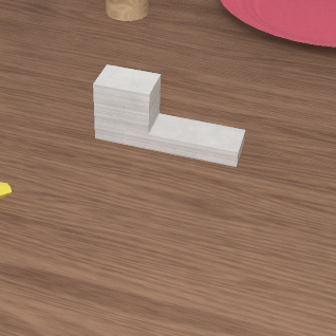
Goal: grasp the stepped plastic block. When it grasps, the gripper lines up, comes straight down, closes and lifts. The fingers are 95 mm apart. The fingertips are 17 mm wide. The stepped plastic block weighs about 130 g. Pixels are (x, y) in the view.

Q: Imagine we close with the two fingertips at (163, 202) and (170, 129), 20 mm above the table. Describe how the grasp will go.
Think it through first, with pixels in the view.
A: Way in: clear.
Between the pads: nothing. They close 4 mm short of it.
Answer: The fingers miss it, and close on air.
